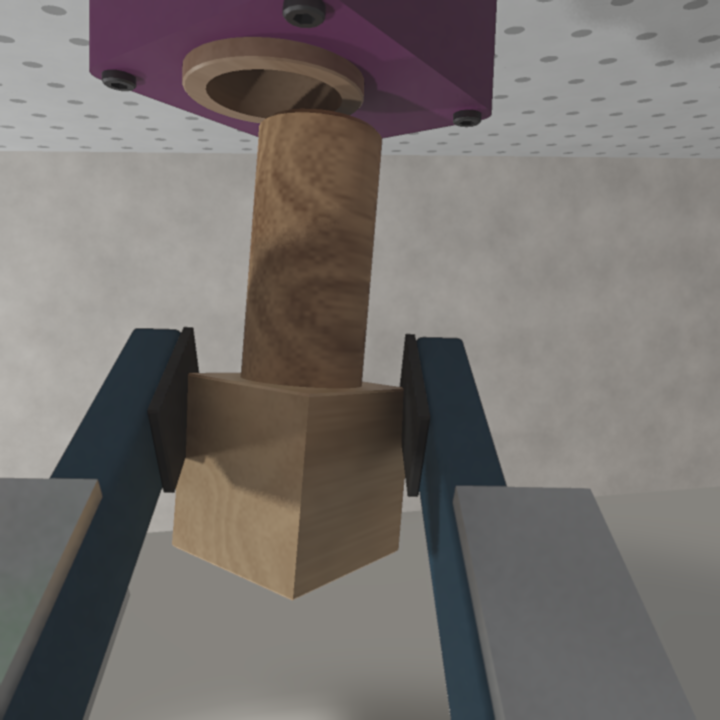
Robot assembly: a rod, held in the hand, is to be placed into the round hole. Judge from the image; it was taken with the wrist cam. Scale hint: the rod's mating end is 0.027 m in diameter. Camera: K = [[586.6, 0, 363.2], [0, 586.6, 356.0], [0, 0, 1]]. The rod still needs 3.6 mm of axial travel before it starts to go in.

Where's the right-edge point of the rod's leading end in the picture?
(376,137)
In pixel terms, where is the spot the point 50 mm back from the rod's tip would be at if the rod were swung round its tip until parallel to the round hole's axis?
(315,358)
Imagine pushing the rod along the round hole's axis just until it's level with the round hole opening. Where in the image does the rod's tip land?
(322,113)
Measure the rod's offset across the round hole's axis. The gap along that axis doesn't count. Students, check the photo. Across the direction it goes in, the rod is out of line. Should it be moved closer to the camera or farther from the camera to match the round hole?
Closer
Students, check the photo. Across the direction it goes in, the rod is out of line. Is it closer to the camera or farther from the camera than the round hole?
Farther
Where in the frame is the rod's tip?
(321,130)
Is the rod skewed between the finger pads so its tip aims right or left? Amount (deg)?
right, 3°
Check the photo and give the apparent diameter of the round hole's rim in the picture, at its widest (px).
137 px
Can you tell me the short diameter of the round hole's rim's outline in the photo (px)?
49 px
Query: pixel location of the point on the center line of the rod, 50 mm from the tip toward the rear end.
(303,357)
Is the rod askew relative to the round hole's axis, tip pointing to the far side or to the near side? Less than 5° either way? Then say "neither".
neither
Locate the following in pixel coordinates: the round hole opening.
(275,97)
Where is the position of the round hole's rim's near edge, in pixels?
(272,69)
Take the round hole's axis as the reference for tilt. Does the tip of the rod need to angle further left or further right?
Further left
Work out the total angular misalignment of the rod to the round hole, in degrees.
3°
